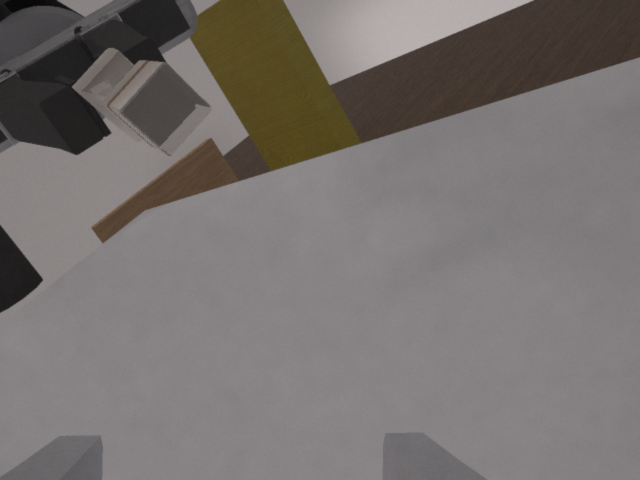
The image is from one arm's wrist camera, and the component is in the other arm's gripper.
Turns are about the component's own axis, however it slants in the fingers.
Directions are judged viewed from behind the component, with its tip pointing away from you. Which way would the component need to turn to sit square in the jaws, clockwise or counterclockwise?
counterclockwise

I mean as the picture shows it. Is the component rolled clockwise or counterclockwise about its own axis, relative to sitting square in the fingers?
counterclockwise

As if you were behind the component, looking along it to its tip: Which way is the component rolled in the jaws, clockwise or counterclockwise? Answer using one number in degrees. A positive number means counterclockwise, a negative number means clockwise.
-15

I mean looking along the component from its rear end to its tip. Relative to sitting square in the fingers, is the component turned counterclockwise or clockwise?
clockwise
